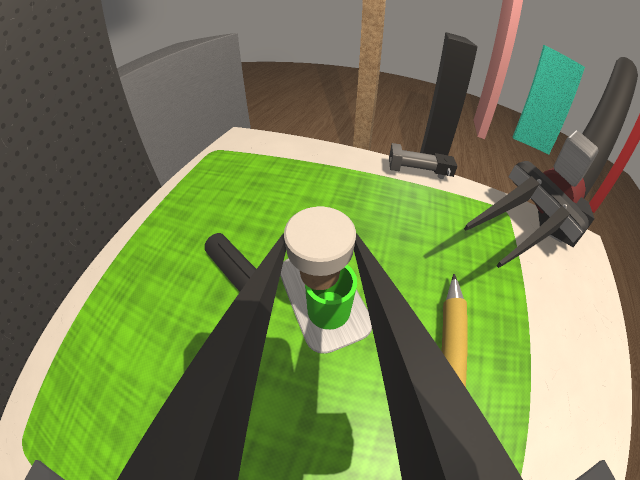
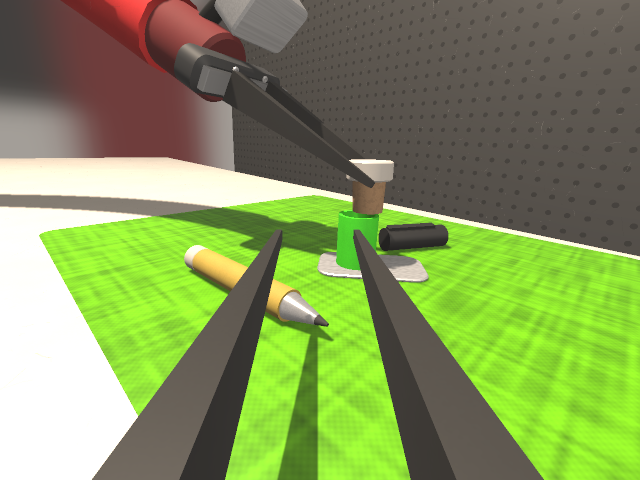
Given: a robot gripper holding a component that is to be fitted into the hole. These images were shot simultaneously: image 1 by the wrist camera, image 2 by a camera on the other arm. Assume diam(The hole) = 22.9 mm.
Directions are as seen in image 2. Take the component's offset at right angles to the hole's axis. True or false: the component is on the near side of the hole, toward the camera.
False

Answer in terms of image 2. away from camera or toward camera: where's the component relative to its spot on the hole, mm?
away from camera, 4.2 mm

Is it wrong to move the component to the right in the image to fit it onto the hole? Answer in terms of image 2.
Yes

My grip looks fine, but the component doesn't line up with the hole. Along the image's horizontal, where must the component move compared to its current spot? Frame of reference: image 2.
To the left of it.
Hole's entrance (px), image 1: [331, 280]
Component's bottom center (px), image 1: [319, 272]
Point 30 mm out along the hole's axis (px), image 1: [333, 245]
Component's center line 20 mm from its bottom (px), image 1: [319, 250]
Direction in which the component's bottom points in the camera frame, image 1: [0.00, 0.62, 0.78]
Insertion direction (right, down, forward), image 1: [0.00, 0.64, 0.77]
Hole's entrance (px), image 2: [358, 214]
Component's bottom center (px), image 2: [367, 211]
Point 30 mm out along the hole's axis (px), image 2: [362, 169]
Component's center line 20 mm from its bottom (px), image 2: [369, 182]
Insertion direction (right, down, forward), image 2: [-0.03, 0.95, 0.30]
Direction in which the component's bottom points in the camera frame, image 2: [-0.01, 0.96, 0.29]
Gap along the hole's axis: 1.7 mm
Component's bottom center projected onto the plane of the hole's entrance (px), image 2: [367, 213]
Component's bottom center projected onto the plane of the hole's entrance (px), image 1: [319, 274]

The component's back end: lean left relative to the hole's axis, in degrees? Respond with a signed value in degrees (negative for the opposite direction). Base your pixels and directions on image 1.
0

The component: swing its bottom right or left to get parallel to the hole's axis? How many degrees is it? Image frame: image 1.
0°
